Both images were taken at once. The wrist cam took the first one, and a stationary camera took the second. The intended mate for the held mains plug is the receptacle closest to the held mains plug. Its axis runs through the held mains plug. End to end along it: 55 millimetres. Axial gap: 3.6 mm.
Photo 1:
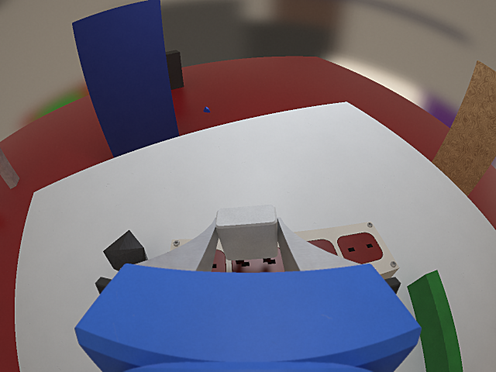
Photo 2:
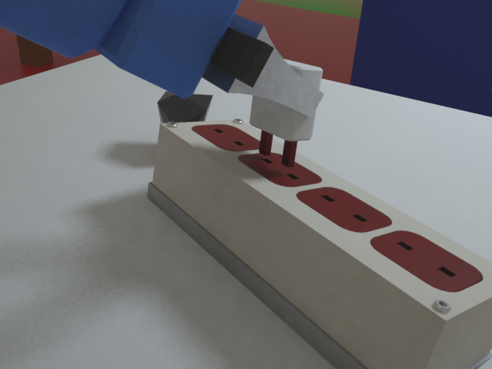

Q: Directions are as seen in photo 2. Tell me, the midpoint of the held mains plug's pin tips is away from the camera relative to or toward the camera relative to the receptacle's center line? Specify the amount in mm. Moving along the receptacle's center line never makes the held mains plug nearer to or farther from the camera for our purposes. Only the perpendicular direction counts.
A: Away, 3 mm
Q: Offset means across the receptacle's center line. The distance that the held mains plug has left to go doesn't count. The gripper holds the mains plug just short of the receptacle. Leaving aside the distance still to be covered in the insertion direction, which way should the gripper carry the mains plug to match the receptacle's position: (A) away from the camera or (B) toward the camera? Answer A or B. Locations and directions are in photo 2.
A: B
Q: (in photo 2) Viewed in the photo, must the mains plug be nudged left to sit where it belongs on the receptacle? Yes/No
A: No
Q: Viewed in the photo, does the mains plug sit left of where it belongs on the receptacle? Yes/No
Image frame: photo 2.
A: Yes
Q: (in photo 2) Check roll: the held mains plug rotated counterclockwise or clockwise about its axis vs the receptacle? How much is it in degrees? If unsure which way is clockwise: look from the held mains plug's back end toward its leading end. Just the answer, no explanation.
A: Clockwise, 5°
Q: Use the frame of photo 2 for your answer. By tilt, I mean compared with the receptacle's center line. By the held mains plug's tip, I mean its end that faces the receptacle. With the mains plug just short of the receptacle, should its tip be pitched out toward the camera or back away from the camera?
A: Back away from the camera
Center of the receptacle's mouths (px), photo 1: (258, 263)
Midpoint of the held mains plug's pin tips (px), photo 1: (253, 261)
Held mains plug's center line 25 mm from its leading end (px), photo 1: (250, 243)
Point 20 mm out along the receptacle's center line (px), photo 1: (259, 249)
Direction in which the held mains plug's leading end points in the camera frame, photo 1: [0.11, 0.79, 0.60]
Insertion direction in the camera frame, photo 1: [0.00, 0.81, 0.59]
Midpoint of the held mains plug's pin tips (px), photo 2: (275, 159)
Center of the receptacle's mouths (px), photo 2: (279, 168)
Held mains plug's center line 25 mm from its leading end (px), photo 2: (281, 116)
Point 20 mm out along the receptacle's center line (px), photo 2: (287, 135)
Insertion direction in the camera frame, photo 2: [-0.19, 0.90, 0.40]
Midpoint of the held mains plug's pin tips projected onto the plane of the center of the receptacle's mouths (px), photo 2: (274, 165)
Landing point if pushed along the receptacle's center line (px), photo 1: (253, 263)
